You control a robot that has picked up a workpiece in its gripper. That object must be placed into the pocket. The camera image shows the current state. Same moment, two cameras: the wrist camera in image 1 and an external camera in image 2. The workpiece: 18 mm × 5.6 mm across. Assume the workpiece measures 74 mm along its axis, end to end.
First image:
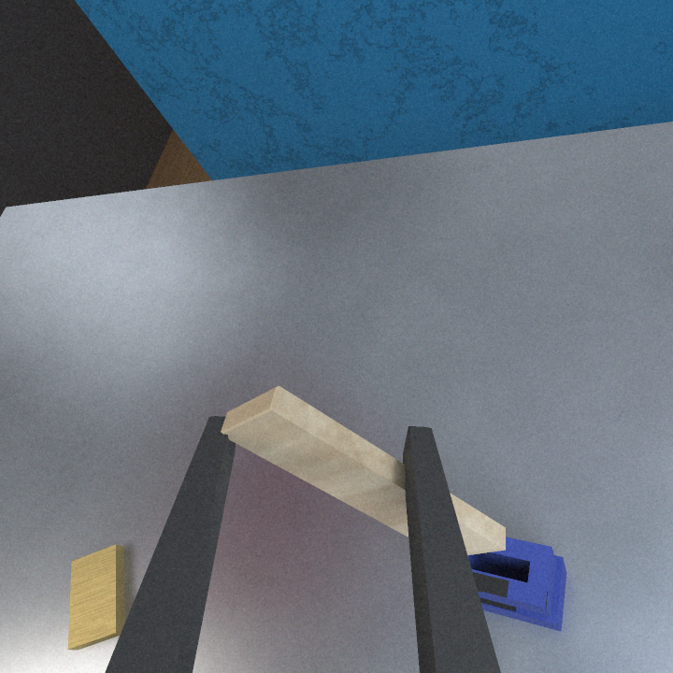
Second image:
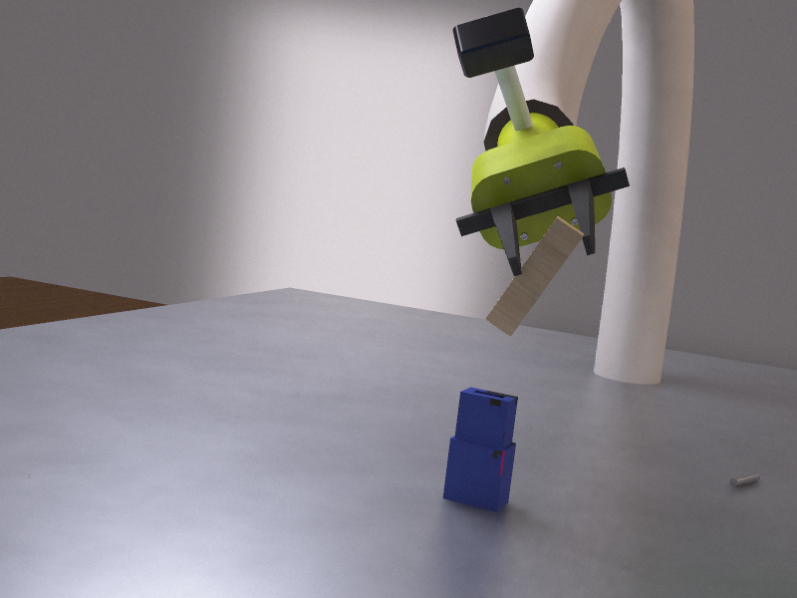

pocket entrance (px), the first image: (497, 564)
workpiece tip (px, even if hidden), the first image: (476, 543)
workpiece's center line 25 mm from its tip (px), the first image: (411, 505)
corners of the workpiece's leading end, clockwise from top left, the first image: (450, 539), (505, 530), (505, 549), (449, 557)
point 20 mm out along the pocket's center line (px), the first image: (488, 553)
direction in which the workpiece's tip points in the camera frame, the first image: [0.73, 0.52, 0.45]
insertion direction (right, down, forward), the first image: [0.36, 0.48, 0.80]
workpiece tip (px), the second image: (498, 326)
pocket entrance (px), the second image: (489, 394)
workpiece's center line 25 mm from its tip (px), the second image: (522, 293)
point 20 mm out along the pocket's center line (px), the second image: (493, 361)
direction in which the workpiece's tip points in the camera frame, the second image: [-0.50, 0.78, 0.38]
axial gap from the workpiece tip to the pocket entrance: 40 mm
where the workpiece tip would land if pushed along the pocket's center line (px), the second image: (489, 393)
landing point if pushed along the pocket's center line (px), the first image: (497, 568)
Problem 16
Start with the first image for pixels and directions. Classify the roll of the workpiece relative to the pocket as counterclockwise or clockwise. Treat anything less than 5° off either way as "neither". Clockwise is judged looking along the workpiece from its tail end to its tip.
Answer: counterclockwise
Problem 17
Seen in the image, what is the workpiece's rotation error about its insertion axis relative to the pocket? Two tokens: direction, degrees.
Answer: anticlockwise 11.9
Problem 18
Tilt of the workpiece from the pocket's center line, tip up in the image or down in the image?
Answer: down
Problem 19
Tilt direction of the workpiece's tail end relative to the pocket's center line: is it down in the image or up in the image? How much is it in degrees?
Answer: 12.6° up
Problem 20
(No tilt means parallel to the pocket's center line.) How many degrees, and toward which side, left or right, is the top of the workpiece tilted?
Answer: 26.4 degrees, left
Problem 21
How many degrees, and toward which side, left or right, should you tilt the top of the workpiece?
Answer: 26.4 degrees, right
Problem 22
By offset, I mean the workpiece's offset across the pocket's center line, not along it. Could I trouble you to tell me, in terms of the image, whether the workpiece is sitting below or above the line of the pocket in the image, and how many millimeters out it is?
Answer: Below, 1 mm
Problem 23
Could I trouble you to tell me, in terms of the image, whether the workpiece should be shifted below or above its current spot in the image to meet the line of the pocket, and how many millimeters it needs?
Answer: Above, 1 mm
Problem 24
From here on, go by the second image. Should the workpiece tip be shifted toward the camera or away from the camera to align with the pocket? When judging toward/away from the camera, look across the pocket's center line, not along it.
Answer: toward
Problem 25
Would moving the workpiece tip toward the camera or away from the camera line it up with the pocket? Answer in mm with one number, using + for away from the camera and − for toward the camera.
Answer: -1
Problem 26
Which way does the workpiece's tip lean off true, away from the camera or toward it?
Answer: Away
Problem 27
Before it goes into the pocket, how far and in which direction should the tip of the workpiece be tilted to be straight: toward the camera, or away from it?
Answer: 14.7° toward the camera
